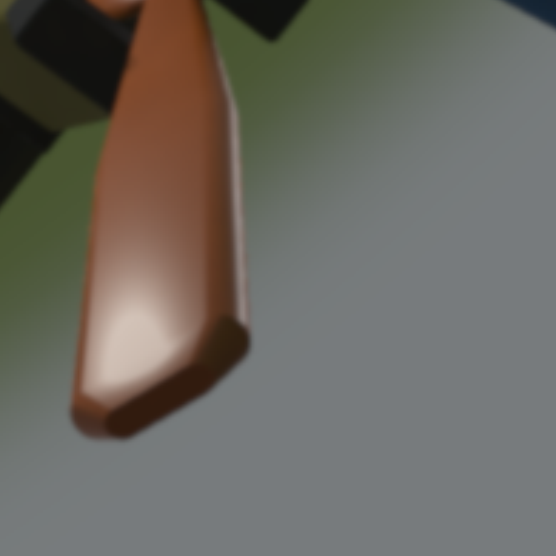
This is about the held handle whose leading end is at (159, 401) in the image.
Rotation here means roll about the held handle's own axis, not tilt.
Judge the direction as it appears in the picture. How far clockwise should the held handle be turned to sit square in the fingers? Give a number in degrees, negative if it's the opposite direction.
-18.3

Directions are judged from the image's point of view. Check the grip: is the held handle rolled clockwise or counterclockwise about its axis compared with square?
Clockwise

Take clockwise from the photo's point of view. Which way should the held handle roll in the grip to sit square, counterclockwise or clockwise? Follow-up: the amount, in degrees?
Counterclockwise, 18.3°
